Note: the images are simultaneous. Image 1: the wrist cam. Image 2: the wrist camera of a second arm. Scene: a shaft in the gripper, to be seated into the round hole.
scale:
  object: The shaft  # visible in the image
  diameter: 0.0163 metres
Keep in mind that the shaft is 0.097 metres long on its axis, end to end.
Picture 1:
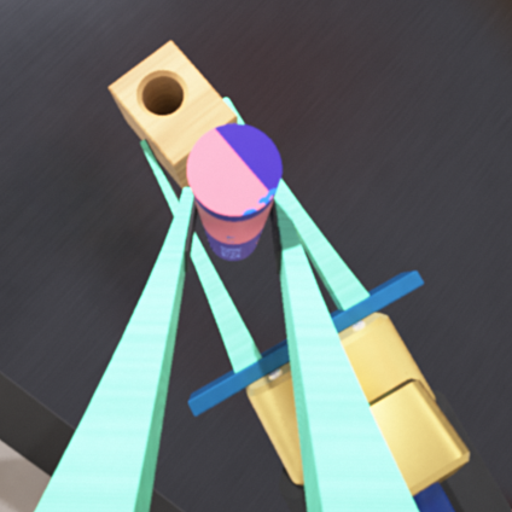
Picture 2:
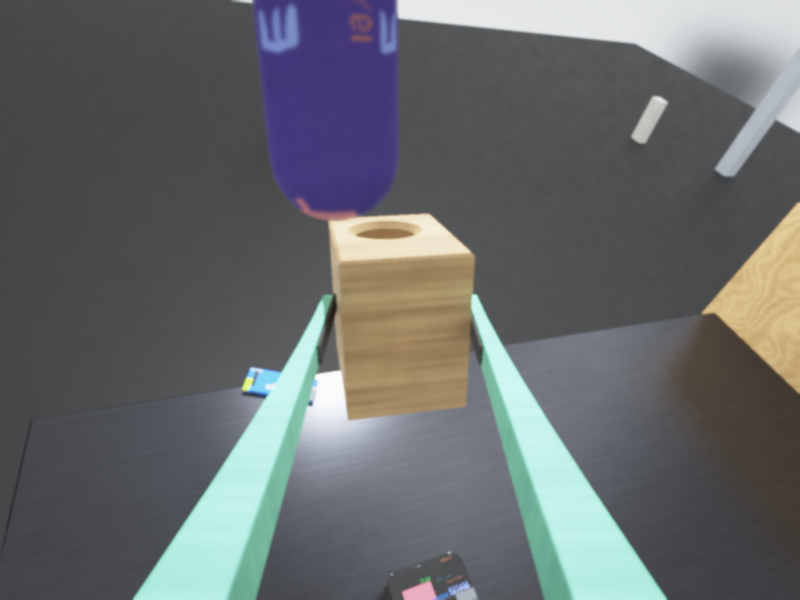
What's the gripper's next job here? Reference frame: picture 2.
Move the shaft 8.4 mm right and 64.5 mm farther from the camera. Then slide it straight in.
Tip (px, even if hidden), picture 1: (233,238)
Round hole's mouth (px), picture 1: (162,94)
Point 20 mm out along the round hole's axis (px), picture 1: (155,73)
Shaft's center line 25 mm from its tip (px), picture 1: (233,228)
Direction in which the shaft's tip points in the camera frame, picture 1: [0.00, 0.22, 0.98]
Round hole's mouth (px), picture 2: (385,229)
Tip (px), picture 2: (338,218)
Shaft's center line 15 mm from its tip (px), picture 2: (331,96)
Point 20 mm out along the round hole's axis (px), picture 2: (384,153)
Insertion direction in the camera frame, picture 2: [0.00, 0.92, 0.39]
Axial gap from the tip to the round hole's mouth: 18.5 mm
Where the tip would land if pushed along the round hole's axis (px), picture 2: (345,340)
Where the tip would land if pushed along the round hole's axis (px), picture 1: (233,244)
